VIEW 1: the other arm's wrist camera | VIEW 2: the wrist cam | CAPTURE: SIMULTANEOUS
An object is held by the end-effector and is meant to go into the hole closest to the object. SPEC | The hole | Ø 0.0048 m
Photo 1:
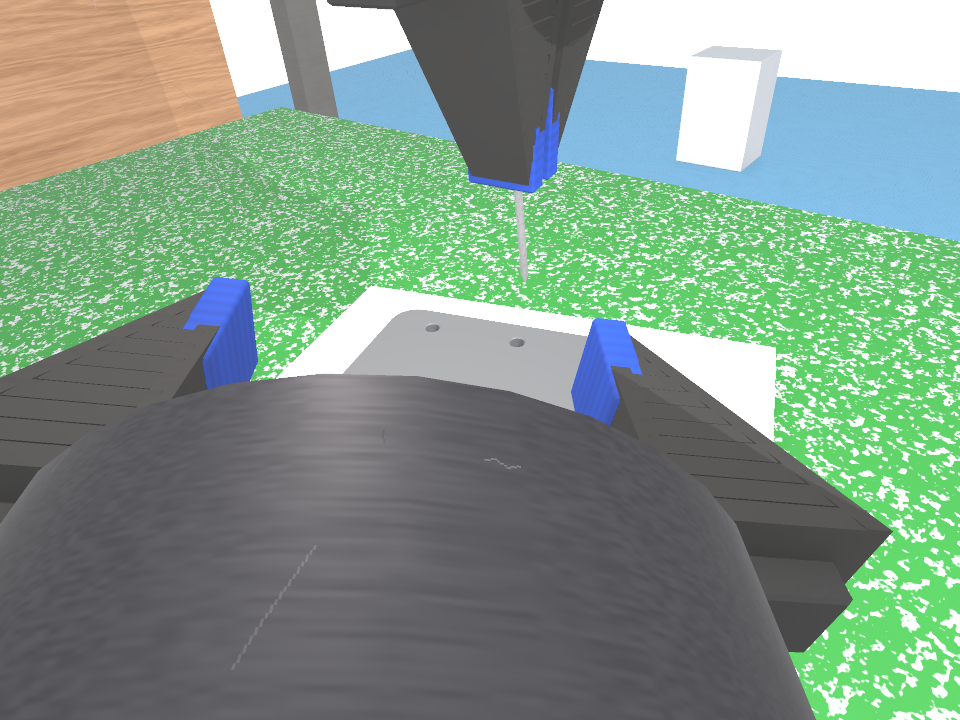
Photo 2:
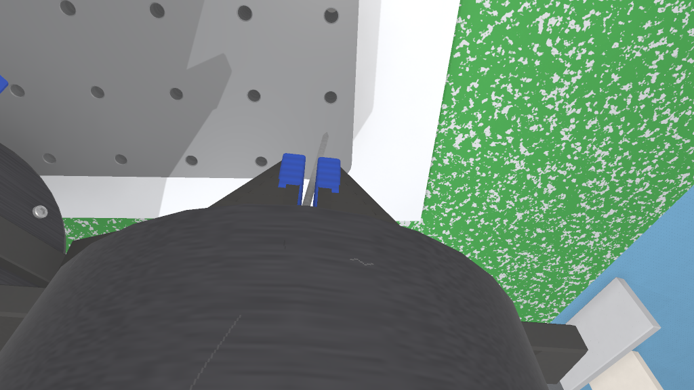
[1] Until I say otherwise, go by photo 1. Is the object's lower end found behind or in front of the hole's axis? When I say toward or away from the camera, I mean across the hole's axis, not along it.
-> In front
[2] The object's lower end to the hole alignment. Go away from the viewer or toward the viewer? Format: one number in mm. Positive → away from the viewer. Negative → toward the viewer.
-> 2.2
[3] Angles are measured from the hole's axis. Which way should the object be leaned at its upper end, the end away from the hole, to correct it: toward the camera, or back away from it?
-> Back away from it
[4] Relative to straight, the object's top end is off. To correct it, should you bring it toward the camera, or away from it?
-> away
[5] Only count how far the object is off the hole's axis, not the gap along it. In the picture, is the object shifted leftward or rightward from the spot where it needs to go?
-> It's shifted rightward.
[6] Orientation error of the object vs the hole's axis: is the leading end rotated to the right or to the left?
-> Right
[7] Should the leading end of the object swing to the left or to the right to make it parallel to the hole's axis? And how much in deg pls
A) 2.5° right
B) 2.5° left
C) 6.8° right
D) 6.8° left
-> B
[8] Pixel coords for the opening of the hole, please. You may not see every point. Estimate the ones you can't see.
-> x=517, y=342
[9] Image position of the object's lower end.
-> x=525, y=282
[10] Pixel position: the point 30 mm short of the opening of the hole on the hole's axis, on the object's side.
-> x=514, y=256
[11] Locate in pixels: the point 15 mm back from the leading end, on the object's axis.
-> x=521, y=237
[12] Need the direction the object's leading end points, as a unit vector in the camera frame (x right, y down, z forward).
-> [0.11, 0.74, 0.67]
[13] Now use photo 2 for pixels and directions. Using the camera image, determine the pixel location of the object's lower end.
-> x=326, y=132
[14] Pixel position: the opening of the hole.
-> x=330, y=97
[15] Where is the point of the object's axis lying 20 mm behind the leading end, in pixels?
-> x=318, y=161
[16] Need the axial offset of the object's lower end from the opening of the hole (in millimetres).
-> 22.6 mm
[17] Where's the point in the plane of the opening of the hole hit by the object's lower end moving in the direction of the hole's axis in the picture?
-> x=328, y=106
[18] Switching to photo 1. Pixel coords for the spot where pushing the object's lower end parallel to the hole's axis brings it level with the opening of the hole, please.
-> x=526, y=345
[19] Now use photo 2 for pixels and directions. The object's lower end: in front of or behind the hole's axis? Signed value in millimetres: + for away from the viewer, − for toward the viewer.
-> 3.6
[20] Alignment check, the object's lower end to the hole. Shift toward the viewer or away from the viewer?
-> Toward
